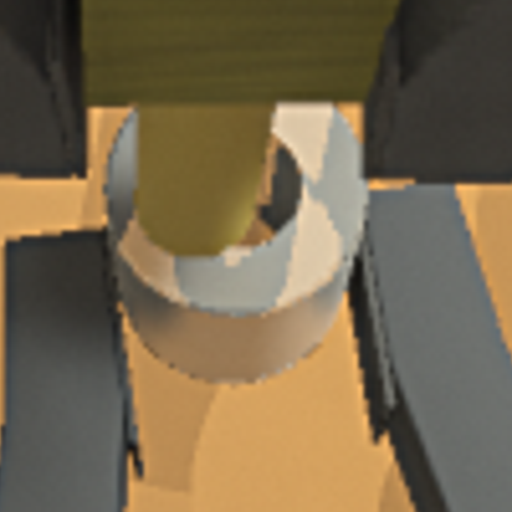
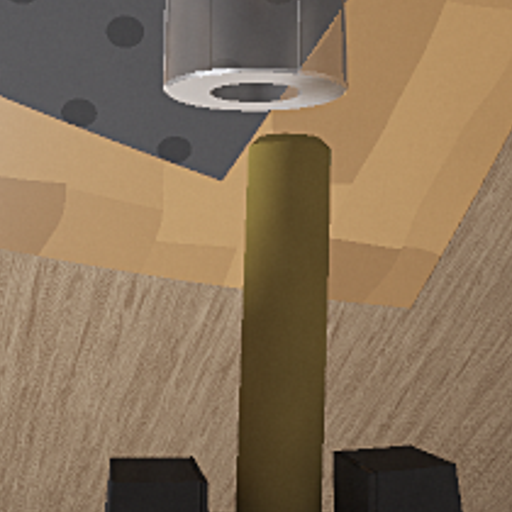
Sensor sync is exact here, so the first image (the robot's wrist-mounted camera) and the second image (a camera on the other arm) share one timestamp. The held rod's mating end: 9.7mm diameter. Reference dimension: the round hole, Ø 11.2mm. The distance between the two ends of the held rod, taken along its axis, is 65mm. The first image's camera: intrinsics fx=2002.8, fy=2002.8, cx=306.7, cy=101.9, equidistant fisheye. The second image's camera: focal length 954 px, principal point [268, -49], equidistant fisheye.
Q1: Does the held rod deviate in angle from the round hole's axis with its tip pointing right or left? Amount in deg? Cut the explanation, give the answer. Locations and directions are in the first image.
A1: left, 2°

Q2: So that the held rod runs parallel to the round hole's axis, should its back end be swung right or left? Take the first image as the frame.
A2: left

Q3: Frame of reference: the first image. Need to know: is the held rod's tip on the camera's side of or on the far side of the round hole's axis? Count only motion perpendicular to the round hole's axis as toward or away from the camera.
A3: camera's side

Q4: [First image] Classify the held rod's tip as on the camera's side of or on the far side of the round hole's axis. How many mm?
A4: camera's side, 3.6 mm

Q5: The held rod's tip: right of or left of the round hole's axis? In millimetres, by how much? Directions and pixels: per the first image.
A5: left, 3.4 mm

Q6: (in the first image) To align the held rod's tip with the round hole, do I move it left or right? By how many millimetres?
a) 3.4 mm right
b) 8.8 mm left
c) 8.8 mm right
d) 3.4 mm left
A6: a
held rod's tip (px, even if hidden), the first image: [194, 205]
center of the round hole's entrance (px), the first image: [236, 185]
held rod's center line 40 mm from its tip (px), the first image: [216, 17]
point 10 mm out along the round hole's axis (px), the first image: [238, 149]
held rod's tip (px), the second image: [290, 138]
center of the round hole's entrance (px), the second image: [255, 93]
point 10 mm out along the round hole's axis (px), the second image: [256, 174]
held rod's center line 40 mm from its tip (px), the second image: [279, 480]
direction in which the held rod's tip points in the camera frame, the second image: [0.03, -0.94, 0.35]
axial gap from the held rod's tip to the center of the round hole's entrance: 6.2 mm
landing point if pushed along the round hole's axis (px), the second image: [289, 87]
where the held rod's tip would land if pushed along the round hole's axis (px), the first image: [194, 226]
